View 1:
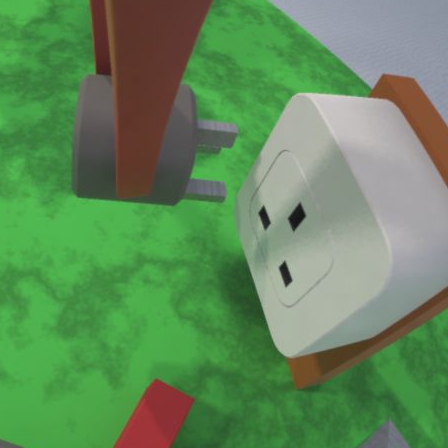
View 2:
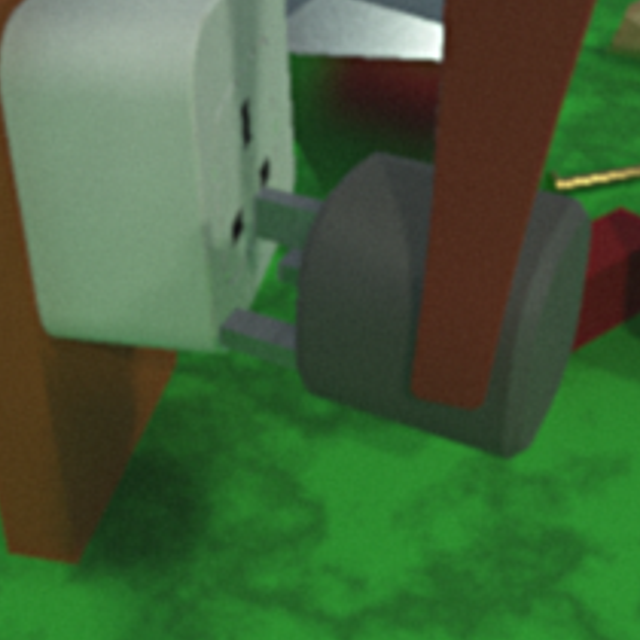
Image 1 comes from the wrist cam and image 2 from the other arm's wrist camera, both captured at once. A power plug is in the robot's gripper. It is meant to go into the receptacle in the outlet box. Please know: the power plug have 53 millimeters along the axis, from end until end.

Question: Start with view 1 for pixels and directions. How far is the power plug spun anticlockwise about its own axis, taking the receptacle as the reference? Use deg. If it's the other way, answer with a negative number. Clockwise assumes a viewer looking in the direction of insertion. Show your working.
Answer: Across its leading end, its midline runs from (225, 121) to (233, 183)
Matched to the receptacle, that would run from (225, 122) to (233, 183)
So it's rolled about 1° clockwise
Final answer: -1

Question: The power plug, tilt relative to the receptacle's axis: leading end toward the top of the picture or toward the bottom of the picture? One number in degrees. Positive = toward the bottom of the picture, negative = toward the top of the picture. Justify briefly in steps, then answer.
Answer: Leading end at (229, 151)
50 mm back along its center line: (84, 136)
If it were straight, that would be at (85, 155)
The difference has a component of 22.4 px toward the top of the picture
At about 3.03 px/mm, that's 22.4 / 3.03 = 7.4 mm
Its back end leans asin(7.4 / 50) = 9° that way, so its leading end points toward the bottom of the picture
Final answer: 9

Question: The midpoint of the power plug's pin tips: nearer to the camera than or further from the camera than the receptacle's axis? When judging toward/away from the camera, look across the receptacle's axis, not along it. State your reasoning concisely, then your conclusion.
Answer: View 1: leading end at (229, 151), receptacle at (286, 230)
View 2: leading end at (256, 248), receptacle at (248, 157)
Let g be the gap along the axis, d the offset away from view 1's camera, and s the offset downward in view 1
s ≈ -27.3 mm
In view 1 it looks 16.9 mm out along the axis: 0.84 g + 0.54 d + 0.06 s = 16.9
In view 2 it looks 15.5 mm across the axis (down is positive): 0.99 d + 0.11 s = 15.5
Solving: g = 10.1 mm, d = 18.7 mm
Final answer: Further

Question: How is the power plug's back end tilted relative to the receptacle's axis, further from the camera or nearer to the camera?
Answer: Further
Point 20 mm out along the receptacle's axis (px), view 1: (231, 235)
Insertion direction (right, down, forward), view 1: [0.97, -0.07, 0.23]
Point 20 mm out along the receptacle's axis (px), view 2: (348, 164)
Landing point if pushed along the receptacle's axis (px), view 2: (201, 243)
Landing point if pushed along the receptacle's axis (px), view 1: (254, 150)
